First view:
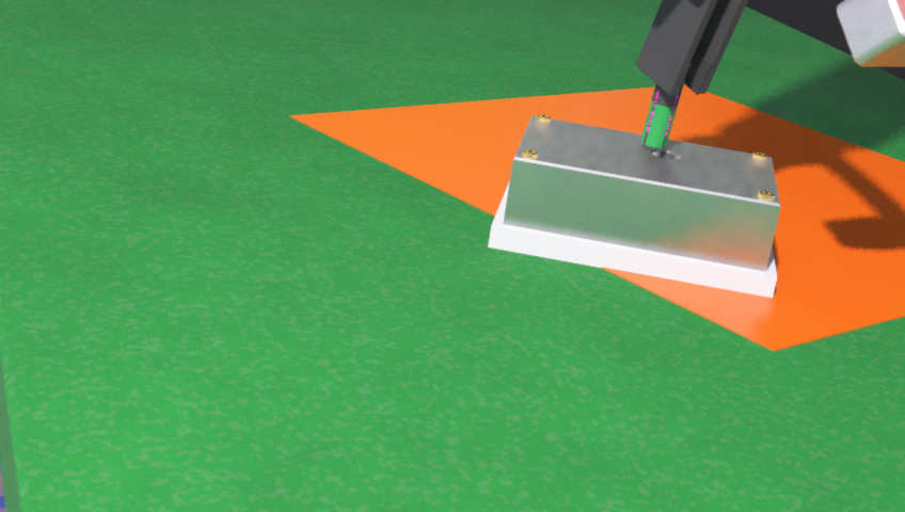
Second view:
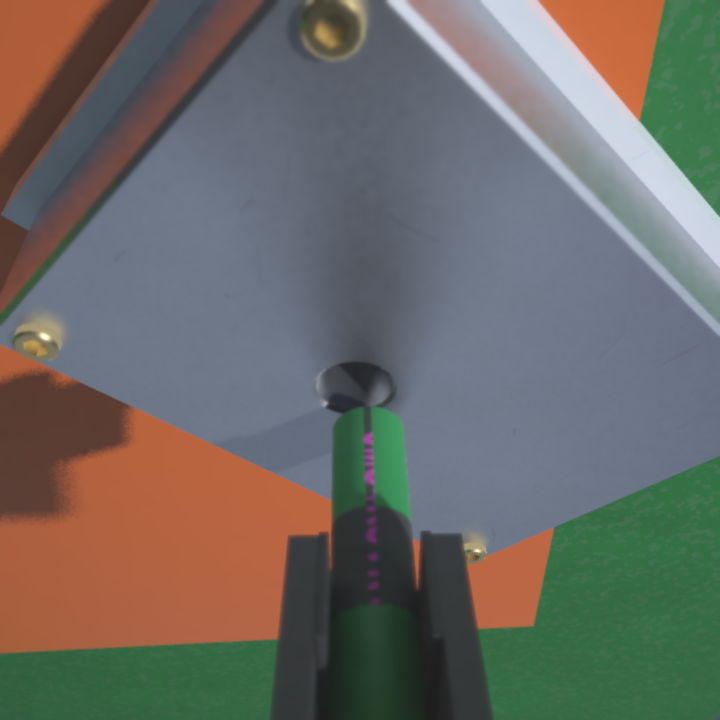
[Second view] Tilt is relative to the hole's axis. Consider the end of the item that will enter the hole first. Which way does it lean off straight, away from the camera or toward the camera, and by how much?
Away from the camera, 7°

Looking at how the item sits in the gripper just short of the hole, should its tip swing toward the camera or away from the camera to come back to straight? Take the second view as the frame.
Its tip should swing 7° toward the camera.

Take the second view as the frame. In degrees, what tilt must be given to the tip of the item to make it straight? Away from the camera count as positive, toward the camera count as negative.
-7°

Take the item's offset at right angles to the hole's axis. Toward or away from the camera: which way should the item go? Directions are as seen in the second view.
Toward the camera

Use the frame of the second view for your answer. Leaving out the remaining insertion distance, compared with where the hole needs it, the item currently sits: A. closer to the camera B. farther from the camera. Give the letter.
B

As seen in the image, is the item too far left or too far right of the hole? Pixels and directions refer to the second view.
Too far right
